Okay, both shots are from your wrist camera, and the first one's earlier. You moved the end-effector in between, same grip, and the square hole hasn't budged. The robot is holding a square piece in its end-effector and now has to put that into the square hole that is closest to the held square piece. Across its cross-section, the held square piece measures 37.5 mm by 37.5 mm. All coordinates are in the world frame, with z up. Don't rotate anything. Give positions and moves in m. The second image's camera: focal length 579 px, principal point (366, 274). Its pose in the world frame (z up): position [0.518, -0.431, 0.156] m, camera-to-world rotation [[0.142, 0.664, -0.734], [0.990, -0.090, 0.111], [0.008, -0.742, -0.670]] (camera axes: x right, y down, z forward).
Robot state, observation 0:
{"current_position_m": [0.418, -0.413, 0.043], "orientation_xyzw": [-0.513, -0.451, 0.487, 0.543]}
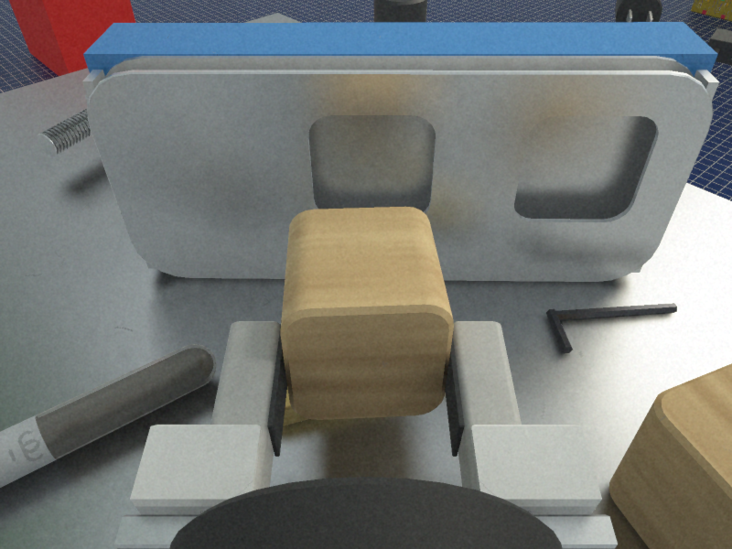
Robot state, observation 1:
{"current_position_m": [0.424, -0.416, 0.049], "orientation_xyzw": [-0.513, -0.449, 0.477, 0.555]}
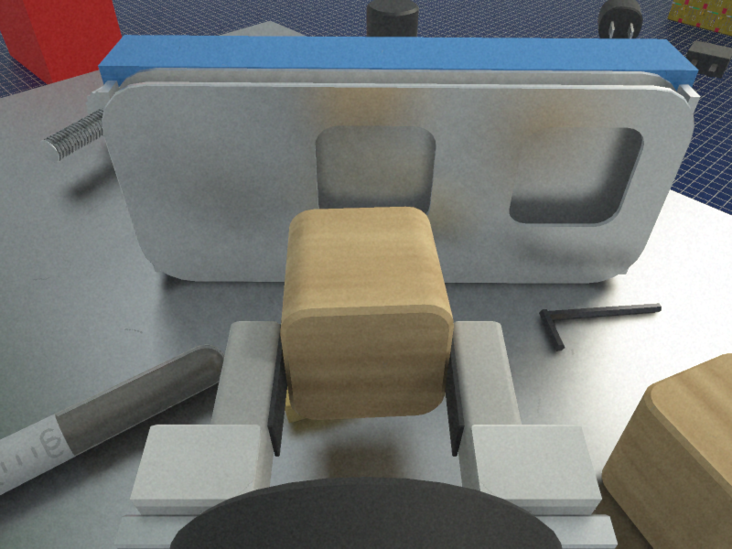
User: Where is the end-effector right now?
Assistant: [0.424, -0.416, 0.049]
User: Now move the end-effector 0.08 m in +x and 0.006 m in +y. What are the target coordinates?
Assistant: [0.504, -0.410, 0.049]
